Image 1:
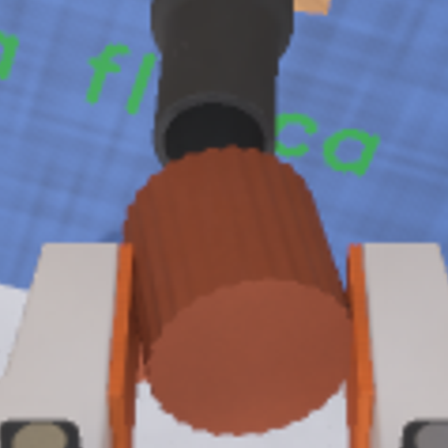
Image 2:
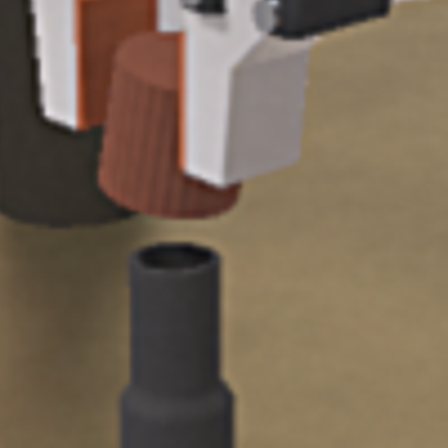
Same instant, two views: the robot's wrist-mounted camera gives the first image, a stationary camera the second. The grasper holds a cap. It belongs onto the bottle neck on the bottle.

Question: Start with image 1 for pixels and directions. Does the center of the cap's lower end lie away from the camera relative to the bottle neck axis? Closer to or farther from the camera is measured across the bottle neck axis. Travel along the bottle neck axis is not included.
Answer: Yes
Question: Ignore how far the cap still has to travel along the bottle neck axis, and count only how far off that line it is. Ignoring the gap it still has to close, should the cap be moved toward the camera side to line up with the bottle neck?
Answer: Yes
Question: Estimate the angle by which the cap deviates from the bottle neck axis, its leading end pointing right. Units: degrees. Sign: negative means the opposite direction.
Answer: -11
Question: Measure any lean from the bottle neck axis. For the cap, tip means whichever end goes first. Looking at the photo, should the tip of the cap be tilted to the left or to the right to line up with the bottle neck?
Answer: To the right.
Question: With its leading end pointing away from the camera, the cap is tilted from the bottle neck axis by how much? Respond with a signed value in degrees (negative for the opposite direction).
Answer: 2
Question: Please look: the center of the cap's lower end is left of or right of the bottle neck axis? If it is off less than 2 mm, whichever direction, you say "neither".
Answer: neither
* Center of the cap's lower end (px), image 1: (219, 225)
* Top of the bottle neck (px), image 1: (214, 143)
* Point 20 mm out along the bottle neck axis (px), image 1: (206, 268)
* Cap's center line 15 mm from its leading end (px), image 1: (244, 323)
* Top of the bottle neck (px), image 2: (174, 256)
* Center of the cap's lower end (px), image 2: (169, 186)
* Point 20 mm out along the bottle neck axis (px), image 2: (172, 128)
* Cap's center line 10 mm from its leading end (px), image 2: (178, 125)
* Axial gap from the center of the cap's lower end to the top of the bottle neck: 12 mm
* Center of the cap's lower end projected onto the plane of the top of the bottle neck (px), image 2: (170, 261)
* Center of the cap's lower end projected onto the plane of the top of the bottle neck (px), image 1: (223, 155)
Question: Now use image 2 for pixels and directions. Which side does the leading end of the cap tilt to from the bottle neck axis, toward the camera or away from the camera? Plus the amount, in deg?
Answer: 8° away
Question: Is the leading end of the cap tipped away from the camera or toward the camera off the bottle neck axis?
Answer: Away
